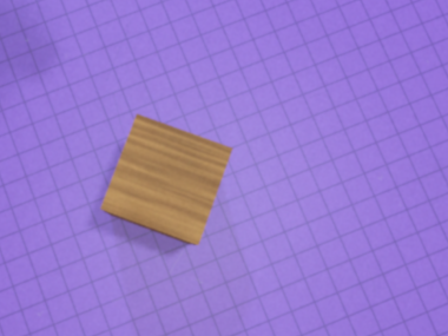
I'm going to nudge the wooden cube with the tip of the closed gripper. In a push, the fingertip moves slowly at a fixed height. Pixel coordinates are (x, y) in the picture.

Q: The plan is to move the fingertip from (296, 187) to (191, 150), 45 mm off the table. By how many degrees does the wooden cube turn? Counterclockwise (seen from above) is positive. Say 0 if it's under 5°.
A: 33

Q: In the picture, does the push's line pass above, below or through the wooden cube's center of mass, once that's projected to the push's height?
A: Above it

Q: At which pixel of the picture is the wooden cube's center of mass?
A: (165, 184)

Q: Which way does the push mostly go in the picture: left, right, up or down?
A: left
